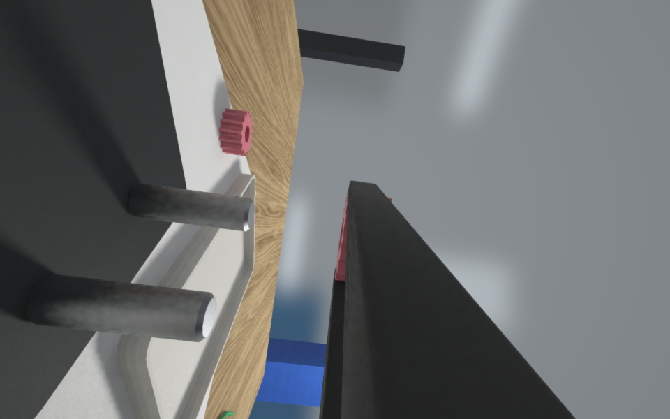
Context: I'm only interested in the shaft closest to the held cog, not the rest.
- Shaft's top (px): [251, 215]
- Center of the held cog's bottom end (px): [341, 234]
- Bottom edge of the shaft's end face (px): [249, 228]
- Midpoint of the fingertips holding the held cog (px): [353, 231]
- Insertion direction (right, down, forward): [-0.99, -0.13, -0.05]
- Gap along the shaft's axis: 0.0307 m
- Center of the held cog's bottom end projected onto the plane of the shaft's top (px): [250, 223]

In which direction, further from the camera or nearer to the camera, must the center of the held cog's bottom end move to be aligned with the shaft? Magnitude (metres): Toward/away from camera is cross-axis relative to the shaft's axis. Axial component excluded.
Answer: Further, 0.0003 m

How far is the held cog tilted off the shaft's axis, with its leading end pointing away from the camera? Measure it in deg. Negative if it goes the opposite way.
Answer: +2
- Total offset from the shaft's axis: 0.0027 m
